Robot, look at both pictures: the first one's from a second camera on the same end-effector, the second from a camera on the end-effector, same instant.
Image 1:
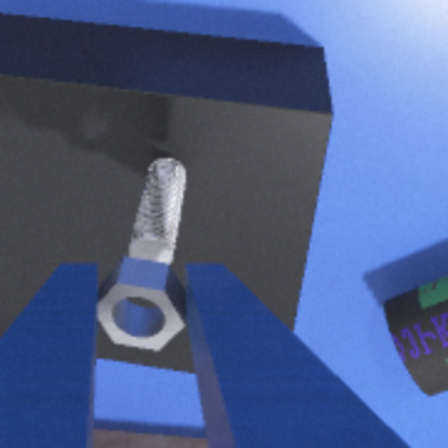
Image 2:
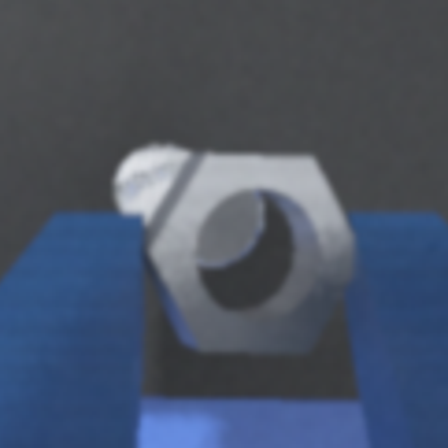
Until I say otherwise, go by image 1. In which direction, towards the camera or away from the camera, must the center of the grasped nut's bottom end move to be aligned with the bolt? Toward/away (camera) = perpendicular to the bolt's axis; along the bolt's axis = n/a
away
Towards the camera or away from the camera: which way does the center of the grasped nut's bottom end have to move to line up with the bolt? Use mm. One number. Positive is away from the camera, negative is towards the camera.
1.1
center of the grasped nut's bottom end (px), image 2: [235, 247]
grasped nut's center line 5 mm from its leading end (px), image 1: [138, 316]
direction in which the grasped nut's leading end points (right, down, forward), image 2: [-0.19, 0.18, 0.96]
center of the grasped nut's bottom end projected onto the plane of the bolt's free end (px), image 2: [208, 234]
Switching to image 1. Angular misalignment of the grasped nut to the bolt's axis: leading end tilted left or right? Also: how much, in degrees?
right, 1 deg
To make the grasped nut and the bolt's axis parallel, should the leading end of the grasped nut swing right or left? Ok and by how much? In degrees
left, 1 deg
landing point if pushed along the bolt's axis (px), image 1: [153, 248]
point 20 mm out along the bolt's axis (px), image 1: [127, 365]
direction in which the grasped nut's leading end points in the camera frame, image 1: [0.19, -0.46, 0.87]
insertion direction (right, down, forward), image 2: [-0.17, 0.14, 0.97]
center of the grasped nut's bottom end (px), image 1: [145, 288]
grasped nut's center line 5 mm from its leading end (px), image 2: [257, 253]
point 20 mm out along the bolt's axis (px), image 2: [293, 249]
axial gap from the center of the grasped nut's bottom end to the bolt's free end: 8.0 mm
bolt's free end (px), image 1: [150, 255]
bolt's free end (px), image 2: [214, 214]
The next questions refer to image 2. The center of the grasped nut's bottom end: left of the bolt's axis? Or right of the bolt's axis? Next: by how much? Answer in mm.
left, 0.4 mm
